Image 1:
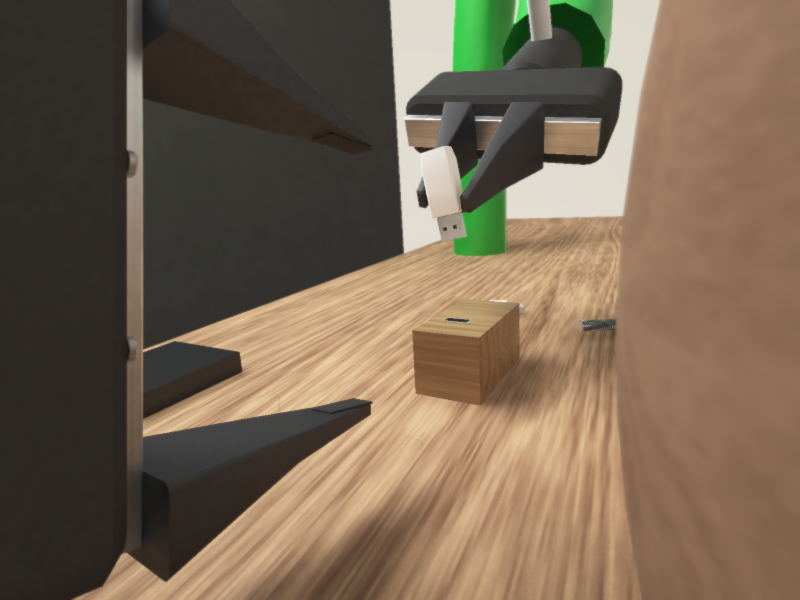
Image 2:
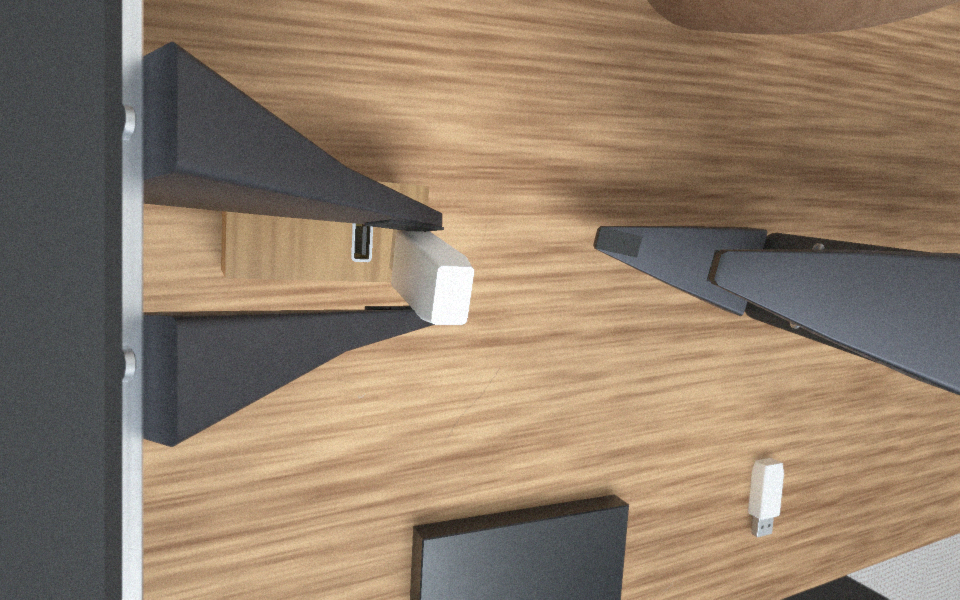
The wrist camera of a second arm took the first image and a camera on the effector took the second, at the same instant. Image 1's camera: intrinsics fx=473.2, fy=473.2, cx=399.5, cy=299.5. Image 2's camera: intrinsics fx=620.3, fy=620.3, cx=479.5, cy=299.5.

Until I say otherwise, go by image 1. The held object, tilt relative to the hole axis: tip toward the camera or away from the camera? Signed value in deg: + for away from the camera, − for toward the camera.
-5
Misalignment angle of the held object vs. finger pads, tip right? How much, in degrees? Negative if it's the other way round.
18
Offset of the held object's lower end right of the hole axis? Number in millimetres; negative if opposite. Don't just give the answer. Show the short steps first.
Tip at (454, 238), hole at (457, 320)
Gap along the axis ≈ 41.8 mm
Pushed straight in, it lands at (456, 320)
Its miss has a component of 0.5 px left
Scale that way ≈ 1.96 px/mm
Offset = 0.5 / 1.96 = 0.3 mm
So: -0.3
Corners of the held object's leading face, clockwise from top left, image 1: (441, 241), (445, 240), (466, 236), (463, 237)
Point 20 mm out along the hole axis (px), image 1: (455, 282)
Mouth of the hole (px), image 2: (362, 240)
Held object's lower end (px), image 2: (398, 247)
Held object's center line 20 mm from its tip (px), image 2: (420, 267)
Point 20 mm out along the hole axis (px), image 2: (378, 243)
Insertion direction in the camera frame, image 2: [-0.42, -0.13, 0.90]
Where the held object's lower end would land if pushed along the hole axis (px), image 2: (362, 241)
